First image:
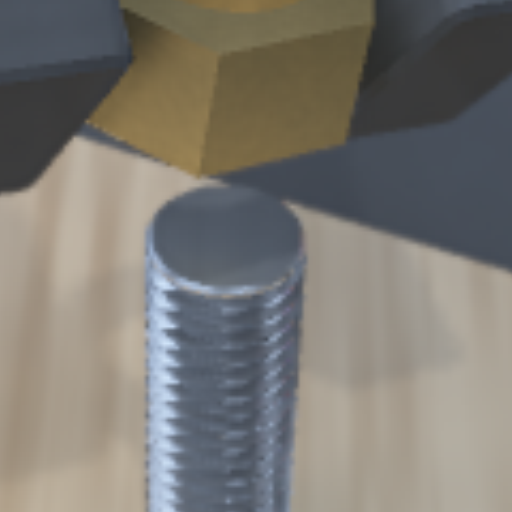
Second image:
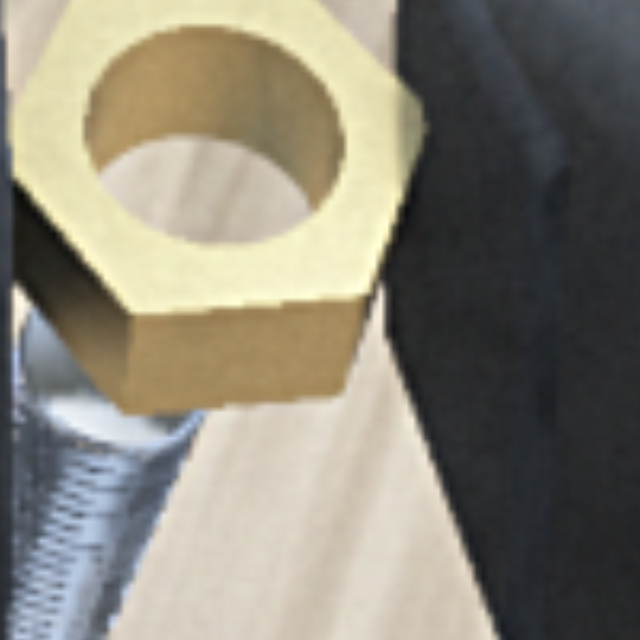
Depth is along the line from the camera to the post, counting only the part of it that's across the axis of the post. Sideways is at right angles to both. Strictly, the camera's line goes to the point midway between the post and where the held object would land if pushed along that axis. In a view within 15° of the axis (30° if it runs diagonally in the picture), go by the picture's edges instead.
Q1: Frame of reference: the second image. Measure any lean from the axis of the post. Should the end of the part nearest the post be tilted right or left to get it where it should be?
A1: left

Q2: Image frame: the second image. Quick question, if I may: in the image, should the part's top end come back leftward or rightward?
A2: It should come back 7° rightward.

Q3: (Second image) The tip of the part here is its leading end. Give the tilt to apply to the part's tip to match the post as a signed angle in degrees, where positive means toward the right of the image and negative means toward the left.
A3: -7°

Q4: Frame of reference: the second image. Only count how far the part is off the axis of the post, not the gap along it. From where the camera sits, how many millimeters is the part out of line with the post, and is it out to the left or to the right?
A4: 1.6 mm, to the right

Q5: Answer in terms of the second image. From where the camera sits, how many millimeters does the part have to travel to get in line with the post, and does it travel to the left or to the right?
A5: 1.6 mm, to the left
